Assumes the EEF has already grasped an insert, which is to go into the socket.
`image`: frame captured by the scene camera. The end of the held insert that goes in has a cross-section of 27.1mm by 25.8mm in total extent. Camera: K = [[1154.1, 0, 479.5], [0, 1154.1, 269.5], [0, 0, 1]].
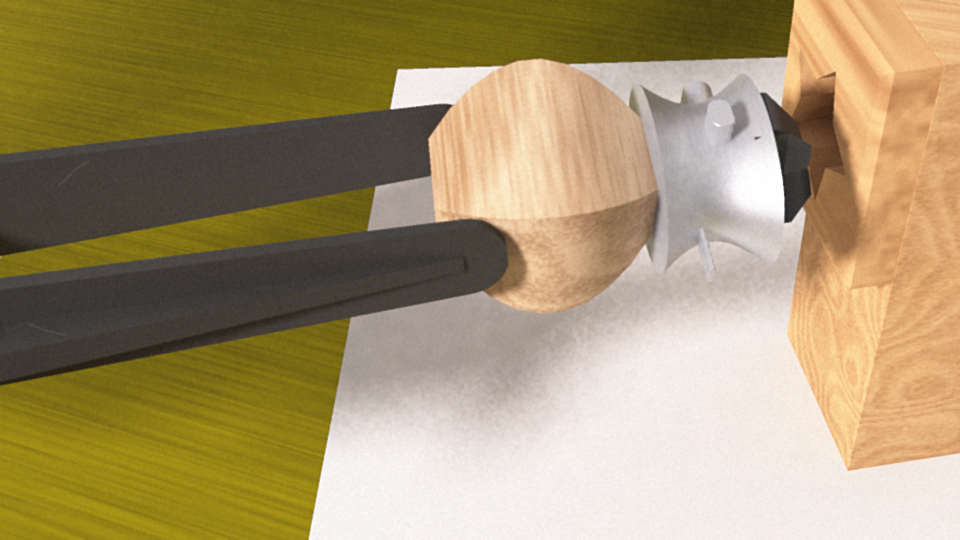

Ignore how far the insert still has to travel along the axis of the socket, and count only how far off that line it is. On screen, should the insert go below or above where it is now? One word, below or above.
above
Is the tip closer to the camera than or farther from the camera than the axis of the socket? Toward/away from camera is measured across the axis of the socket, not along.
closer
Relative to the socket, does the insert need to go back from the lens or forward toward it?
Back from the lens, 19.4 mm.
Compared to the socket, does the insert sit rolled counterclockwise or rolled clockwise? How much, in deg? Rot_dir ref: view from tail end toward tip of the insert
clockwise, 9.7°
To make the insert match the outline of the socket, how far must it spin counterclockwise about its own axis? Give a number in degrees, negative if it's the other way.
9.7
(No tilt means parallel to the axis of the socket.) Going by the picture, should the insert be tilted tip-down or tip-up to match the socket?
tip-up
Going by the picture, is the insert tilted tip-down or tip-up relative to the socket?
tip-down
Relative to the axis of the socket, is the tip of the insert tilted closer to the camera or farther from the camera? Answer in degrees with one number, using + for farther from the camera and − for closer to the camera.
-1.1
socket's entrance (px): (816, 123)
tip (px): (801, 163)
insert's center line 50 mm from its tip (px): (545, 185)
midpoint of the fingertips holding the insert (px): (490, 188)
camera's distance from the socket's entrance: 25.6 cm
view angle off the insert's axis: 72.6°
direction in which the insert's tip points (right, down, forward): [1.00, -0.09, 0.03]
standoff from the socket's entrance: 10.7 mm
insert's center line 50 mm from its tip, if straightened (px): (547, 199)
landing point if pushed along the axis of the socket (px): (854, 155)
